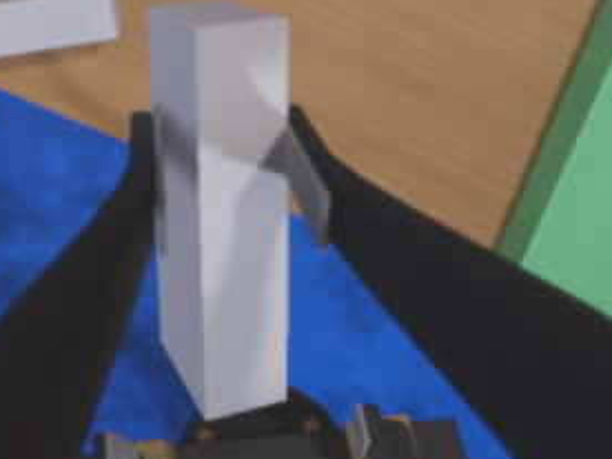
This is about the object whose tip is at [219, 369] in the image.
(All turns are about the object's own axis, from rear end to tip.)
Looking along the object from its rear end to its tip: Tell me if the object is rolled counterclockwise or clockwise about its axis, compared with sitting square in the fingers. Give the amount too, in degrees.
Counterclockwise, 18 deg
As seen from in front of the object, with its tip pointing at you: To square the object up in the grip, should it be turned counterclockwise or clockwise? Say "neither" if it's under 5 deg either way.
Counterclockwise
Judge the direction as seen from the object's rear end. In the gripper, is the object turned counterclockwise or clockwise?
Counterclockwise
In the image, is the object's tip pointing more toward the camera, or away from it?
Away
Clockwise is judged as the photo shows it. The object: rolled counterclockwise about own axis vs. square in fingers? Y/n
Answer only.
Yes
